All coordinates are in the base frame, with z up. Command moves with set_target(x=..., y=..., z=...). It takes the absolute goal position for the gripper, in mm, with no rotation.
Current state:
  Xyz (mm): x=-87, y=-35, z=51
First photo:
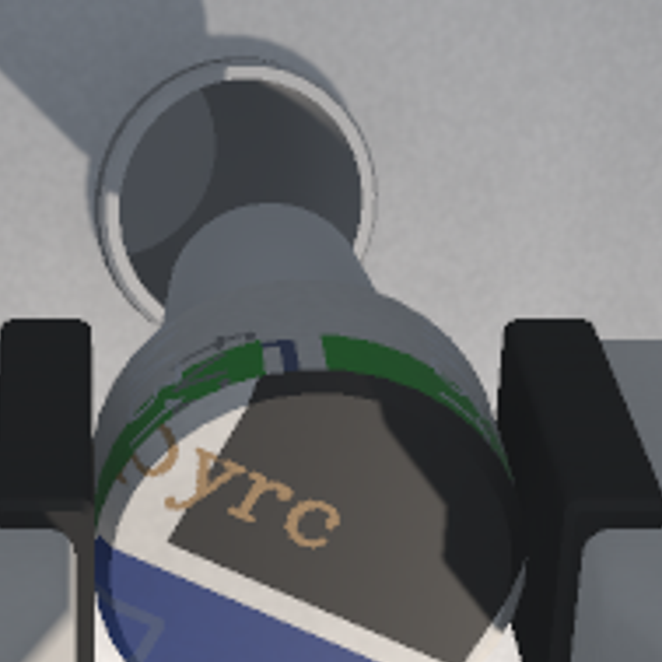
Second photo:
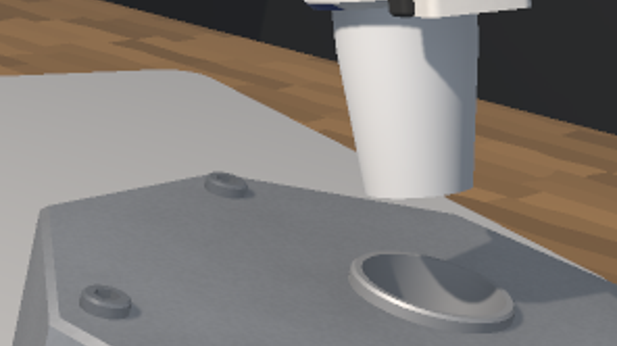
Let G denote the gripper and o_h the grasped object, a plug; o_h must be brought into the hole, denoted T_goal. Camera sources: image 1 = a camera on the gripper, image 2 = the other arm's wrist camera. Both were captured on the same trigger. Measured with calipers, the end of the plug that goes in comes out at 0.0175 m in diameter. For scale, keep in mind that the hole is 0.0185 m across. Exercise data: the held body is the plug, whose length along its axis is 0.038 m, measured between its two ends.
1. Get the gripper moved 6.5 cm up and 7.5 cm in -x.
set_target(x=-162, y=-35, z=116)
